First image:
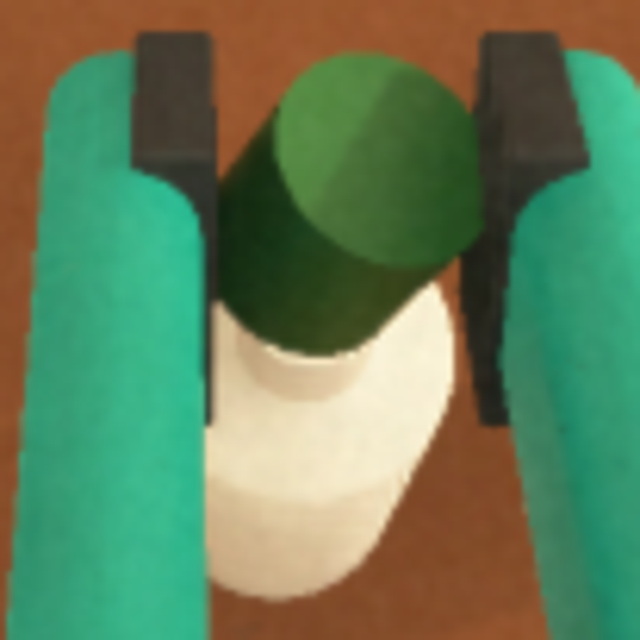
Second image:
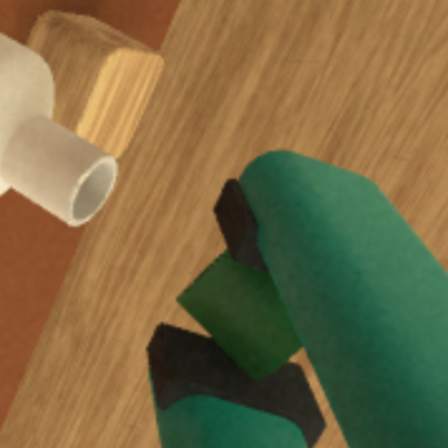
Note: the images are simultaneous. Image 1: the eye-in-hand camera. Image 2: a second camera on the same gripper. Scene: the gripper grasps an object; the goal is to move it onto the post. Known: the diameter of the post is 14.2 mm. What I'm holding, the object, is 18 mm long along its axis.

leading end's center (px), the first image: x=300, y=255
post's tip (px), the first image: x=313, y=293
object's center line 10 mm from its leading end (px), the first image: x=346, y=203
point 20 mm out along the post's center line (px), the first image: x=326, y=235
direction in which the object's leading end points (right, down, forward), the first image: [-0.32, 0.46, 0.83]
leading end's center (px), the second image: x=216, y=259
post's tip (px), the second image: x=93, y=191
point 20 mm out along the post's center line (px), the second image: x=185, y=248
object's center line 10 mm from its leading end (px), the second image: x=260, y=304
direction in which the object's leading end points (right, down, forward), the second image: [-0.69, -0.72, 0.08]
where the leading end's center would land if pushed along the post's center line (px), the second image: x=87, y=180
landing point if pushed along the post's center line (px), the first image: x=286, y=331
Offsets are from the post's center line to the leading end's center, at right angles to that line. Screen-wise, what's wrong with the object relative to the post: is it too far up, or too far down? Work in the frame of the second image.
It's too far up on the screen.
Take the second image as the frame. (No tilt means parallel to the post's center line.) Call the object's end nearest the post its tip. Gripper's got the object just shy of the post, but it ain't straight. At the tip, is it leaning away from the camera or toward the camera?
Toward
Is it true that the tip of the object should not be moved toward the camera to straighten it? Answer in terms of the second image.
Yes
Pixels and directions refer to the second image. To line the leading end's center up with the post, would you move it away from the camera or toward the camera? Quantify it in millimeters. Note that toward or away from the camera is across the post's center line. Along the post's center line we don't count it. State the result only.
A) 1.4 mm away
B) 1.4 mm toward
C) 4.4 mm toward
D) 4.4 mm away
D
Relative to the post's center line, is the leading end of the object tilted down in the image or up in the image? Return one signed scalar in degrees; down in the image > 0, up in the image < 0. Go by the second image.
-14
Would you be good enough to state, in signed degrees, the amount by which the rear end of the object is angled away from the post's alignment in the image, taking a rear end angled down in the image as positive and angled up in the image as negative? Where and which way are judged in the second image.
+14°
